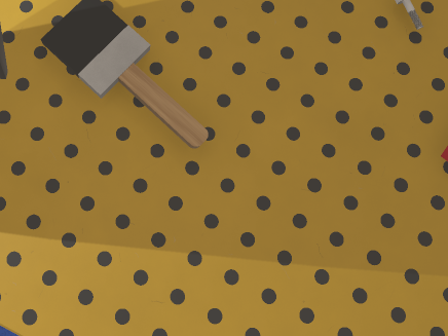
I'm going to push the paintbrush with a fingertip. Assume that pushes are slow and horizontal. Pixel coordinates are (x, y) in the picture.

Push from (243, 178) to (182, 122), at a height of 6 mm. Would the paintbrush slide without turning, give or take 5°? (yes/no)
yes
